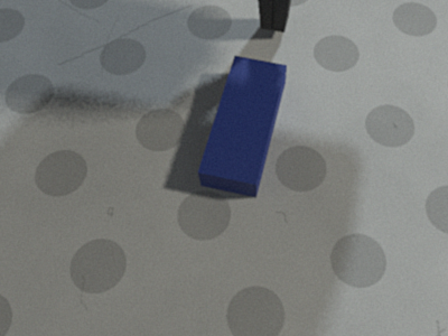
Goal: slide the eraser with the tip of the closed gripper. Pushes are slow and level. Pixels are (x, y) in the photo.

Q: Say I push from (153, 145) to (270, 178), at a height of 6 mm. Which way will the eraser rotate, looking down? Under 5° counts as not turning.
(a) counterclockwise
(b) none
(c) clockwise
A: a
